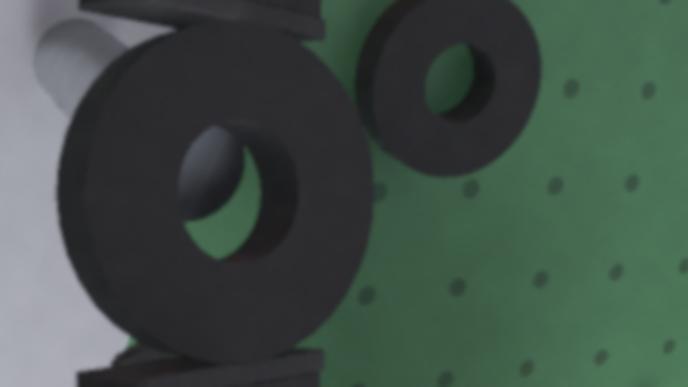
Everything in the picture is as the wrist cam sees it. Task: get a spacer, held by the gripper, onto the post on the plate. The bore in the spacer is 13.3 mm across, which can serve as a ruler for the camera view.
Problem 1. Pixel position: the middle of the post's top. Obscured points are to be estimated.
(191, 166)
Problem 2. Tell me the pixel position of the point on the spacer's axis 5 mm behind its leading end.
(229, 192)
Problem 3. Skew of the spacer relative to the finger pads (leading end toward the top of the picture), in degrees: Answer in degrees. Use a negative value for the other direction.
0
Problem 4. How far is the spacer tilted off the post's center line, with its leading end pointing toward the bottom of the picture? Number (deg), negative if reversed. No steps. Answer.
15
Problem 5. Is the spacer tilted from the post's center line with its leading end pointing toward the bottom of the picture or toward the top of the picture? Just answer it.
Down
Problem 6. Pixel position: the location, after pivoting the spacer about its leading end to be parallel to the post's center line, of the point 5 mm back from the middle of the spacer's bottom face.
(220, 208)
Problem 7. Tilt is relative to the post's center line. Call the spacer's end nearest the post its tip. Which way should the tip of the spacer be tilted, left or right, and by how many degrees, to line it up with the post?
Right, 14 degrees
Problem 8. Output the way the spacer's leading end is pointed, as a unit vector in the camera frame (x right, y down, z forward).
[-0.77, 0.00, 0.64]
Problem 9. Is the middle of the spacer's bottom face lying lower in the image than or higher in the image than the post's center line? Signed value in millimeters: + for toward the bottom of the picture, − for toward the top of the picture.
0.9
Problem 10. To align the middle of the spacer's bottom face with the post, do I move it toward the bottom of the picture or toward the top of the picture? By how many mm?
0.9 mm up
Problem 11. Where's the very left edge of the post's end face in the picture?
(136, 180)
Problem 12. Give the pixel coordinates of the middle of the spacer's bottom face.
(203, 192)
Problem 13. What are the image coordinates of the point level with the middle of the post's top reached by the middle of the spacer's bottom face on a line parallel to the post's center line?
(185, 176)
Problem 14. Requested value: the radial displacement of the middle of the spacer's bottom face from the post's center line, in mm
1.2
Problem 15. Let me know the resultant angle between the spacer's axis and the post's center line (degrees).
20
